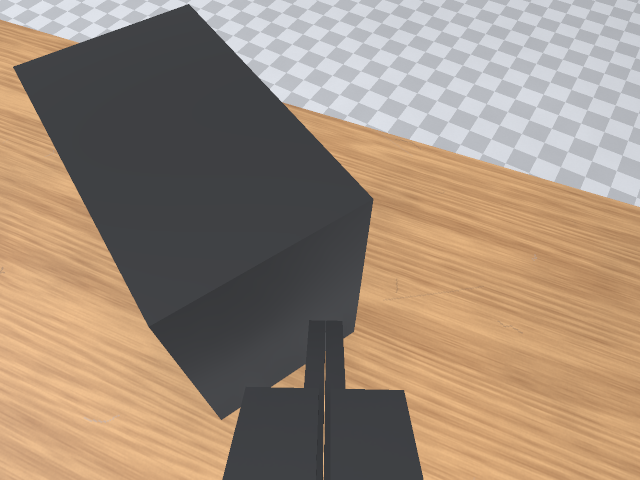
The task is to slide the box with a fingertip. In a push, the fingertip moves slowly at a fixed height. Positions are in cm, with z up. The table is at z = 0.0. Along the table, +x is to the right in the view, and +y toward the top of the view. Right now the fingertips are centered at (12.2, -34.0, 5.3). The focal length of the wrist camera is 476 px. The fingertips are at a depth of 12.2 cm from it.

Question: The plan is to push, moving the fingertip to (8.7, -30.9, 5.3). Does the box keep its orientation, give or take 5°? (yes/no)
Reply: no

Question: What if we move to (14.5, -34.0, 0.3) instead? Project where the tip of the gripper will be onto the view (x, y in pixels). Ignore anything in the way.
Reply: (391, 406)
